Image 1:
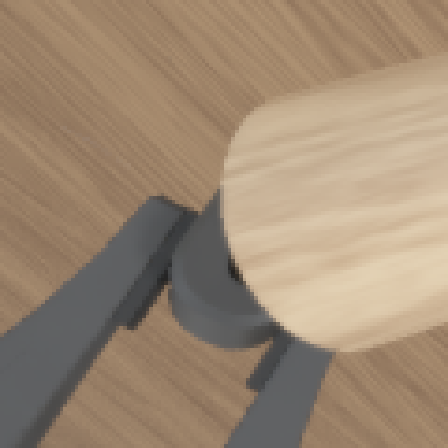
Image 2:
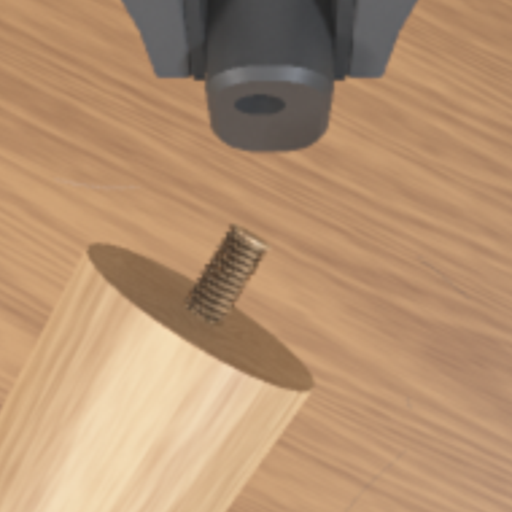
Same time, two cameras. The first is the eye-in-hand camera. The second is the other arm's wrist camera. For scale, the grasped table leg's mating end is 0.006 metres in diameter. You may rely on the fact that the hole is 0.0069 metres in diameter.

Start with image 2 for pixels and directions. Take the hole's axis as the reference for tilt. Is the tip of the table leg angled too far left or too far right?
Too far right
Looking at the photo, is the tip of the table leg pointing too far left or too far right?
It's pointing too far right.
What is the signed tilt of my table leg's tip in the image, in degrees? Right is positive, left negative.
31°
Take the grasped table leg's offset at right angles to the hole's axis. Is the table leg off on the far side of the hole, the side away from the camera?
No
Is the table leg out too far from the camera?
No
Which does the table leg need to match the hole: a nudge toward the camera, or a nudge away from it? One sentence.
It needs a nudge away from the camera.
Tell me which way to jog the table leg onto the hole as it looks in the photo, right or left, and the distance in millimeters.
Right, 1.0 millimeters
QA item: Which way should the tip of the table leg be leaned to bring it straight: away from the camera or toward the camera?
The tip should be leaned 23° away from the camera.
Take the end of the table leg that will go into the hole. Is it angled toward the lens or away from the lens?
Toward the lens
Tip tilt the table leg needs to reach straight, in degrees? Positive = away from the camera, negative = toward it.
+23°
